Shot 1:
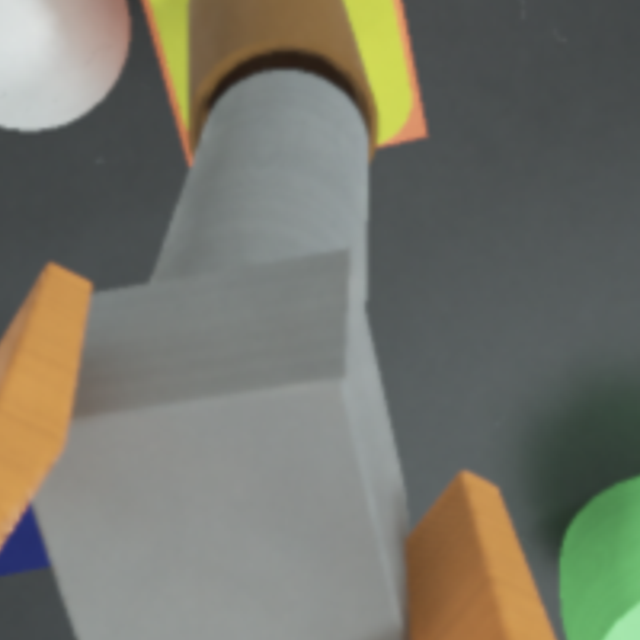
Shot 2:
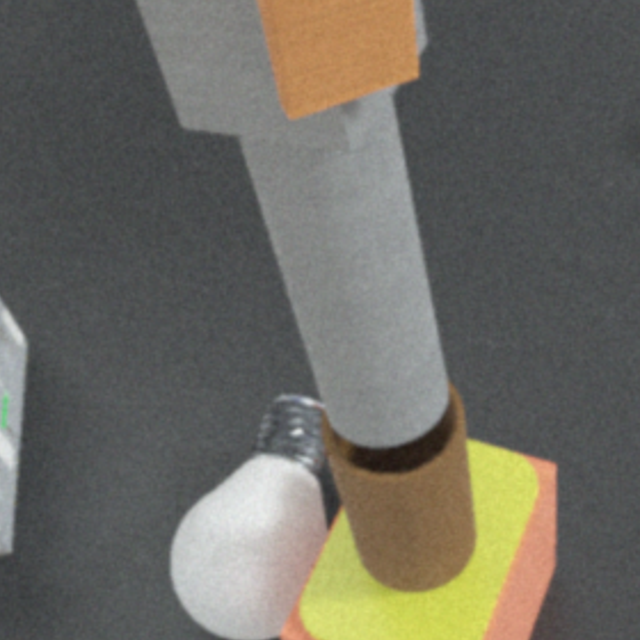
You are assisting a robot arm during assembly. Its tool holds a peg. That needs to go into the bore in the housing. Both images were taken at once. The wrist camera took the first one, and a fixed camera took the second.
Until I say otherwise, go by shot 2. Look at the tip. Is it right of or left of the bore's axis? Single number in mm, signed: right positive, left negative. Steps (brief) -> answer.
Tip at [388, 403], bore at [392, 419]
Gap along the axis ≈ 7.1 mm
Pushed straight in, it lands at [391, 419]
Its miss has a component of 0.5 px left
Scale that way ≈ 4.23 px/mm
Offset = 0.5 / 4.23 = 0.1 mm
=> -0.1
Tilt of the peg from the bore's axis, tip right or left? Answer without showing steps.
Right
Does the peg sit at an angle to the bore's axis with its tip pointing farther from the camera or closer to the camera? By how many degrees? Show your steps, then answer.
If it were straight, the peg would be seen about 34° from end-on
It's seen about 42° from end-on
Its back end leans 42 - 34 = 8° farther from the camera, so its tip points closer to the camera
=> Closer, 8 degrees
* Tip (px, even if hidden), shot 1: [285, 147]
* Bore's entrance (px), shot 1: [283, 129]
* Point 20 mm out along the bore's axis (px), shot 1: [290, 178]
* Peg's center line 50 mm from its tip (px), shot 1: [263, 268]
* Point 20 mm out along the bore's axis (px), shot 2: [382, 371]
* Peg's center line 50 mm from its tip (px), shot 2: [346, 240]
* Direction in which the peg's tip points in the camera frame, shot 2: [0.10, 0.65, 0.75]
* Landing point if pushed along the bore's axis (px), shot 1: [282, 130]
